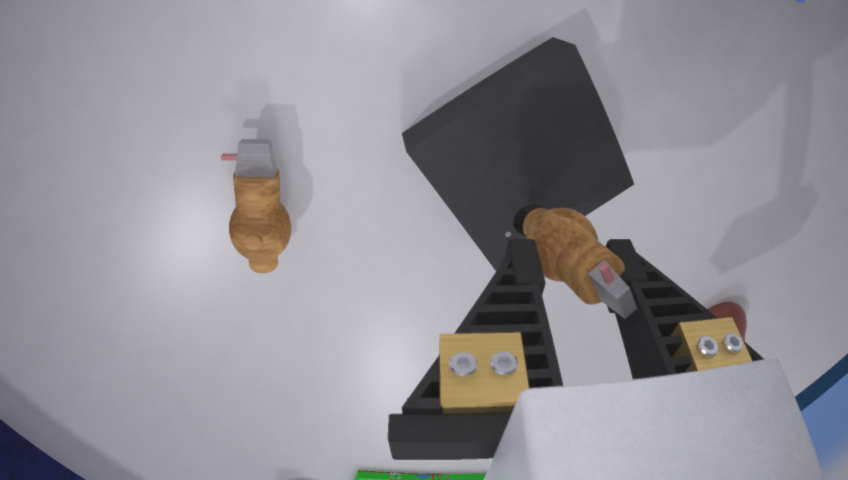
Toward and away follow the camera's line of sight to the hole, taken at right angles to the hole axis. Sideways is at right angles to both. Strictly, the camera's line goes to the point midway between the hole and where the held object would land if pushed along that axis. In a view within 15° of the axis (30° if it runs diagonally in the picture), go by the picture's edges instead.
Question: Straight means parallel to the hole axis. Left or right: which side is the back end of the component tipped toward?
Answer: Right

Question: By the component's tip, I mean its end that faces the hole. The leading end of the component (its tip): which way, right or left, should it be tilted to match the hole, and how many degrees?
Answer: Right, 10.6°

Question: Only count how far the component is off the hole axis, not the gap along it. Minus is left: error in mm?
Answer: 1.3 mm

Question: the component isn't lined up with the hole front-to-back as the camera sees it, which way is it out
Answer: forward, toward the camera

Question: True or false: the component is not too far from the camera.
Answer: True
